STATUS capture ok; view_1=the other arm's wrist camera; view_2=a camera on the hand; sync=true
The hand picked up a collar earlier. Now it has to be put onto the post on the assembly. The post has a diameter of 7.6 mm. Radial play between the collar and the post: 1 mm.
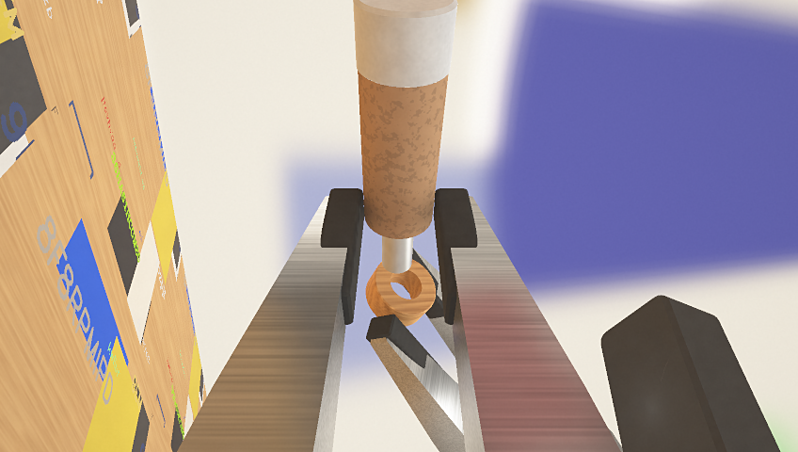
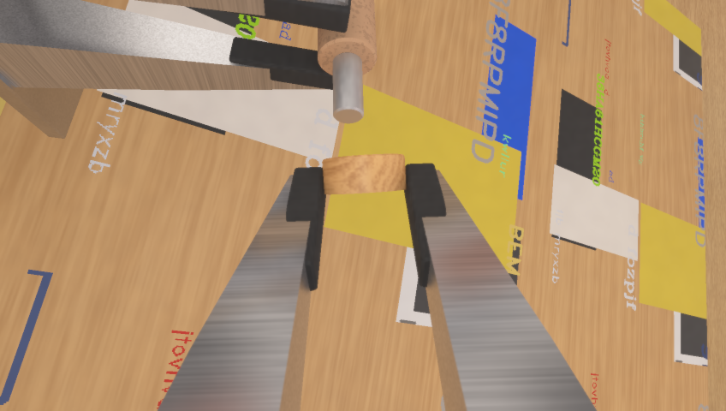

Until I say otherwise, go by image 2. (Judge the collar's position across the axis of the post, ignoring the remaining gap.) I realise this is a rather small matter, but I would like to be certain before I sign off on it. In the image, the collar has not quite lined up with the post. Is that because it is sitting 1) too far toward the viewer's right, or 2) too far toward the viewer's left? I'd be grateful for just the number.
1

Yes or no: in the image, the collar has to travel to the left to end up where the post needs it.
Yes

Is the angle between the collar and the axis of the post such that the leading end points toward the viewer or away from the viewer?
toward

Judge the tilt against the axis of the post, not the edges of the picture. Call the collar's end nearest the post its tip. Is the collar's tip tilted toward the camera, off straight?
Yes.

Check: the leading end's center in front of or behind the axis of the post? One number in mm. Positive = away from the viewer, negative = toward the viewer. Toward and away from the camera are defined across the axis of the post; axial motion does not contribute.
-2.4

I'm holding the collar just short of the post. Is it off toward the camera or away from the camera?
It's off toward the camera.
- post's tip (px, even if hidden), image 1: x=396, y=263
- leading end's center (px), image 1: x=406, y=283
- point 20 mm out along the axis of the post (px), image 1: x=395, y=308
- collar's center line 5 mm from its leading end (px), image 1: x=399, y=292
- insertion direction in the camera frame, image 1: [0.02, -0.71, -0.70]
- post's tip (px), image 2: x=348, y=116
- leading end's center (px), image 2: x=363, y=157
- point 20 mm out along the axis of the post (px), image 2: x=350, y=193
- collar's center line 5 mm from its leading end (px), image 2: x=364, y=179
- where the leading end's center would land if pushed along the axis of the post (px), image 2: x=361, y=111
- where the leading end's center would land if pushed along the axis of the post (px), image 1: x=408, y=254

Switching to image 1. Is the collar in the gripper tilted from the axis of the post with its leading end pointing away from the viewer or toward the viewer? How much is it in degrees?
5 degrees toward
